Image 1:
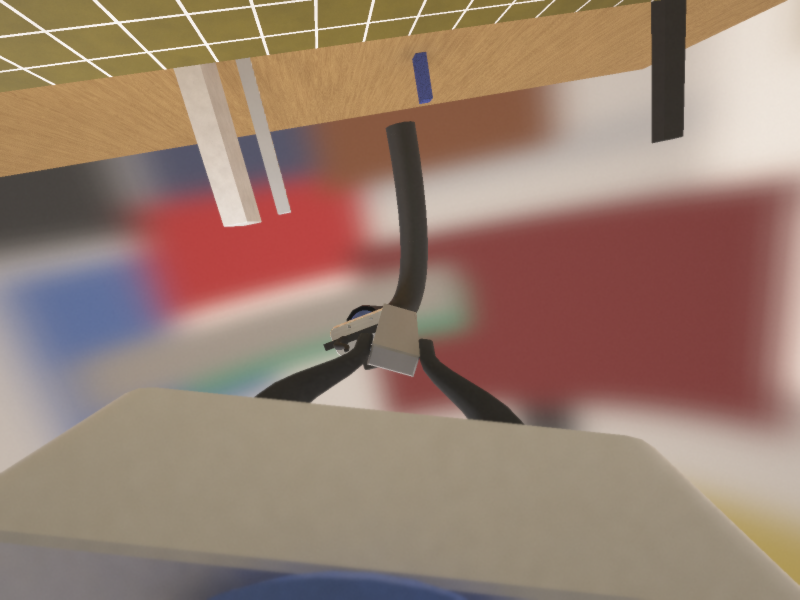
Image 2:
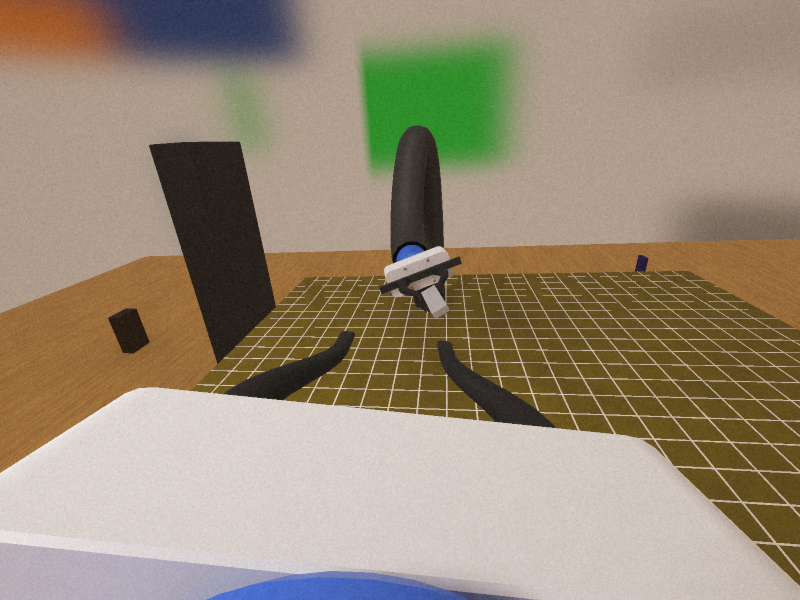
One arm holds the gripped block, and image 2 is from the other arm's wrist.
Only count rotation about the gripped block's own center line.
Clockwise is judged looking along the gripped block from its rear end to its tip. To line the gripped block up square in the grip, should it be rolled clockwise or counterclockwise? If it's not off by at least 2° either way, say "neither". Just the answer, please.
counterclockwise

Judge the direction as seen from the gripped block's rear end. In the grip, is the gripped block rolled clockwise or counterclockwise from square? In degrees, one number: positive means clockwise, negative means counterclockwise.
10
